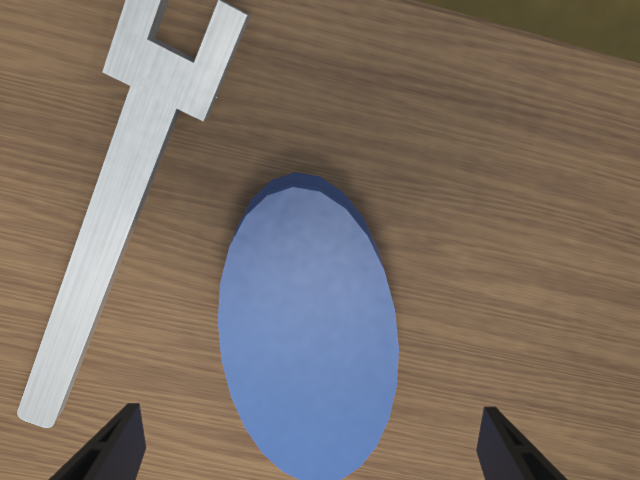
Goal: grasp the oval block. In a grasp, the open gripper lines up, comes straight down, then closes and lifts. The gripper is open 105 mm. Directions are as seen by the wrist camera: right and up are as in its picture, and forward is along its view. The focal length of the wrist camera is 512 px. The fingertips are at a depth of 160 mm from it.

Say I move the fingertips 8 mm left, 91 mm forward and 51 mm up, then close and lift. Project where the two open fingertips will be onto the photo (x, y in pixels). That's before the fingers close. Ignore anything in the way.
(190, 253) and (405, 256)

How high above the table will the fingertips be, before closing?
7 mm

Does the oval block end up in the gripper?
Yes.

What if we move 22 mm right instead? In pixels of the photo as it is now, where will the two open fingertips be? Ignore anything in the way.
(215, 427) and (551, 429)

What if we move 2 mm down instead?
(143, 432) and (479, 435)
